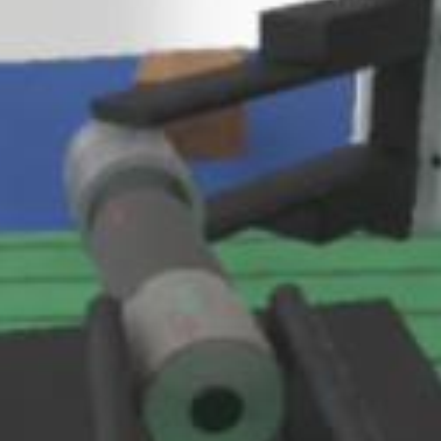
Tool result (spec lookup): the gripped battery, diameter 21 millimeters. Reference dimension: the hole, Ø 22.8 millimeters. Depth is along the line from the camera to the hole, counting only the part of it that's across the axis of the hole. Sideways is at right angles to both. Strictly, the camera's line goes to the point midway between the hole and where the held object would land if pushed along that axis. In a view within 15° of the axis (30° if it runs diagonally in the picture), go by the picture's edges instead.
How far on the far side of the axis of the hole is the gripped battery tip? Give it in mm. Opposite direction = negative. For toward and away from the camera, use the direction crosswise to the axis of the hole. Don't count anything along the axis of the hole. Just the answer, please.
-2
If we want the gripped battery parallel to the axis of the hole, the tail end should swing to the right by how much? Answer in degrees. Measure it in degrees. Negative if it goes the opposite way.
0
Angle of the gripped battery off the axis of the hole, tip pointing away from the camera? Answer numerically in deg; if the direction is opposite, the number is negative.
0
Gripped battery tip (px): [142, 240]
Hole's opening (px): [140, 218]
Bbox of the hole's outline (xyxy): [87, 165, 193, 269]
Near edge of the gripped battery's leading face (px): [121, 192]
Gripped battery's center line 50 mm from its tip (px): [188, 346]
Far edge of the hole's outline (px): [160, 264]
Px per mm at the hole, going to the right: 4.8
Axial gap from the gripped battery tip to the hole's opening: 19 mm
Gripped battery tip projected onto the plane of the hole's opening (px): [130, 211]
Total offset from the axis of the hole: 3 mm
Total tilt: 0 deg
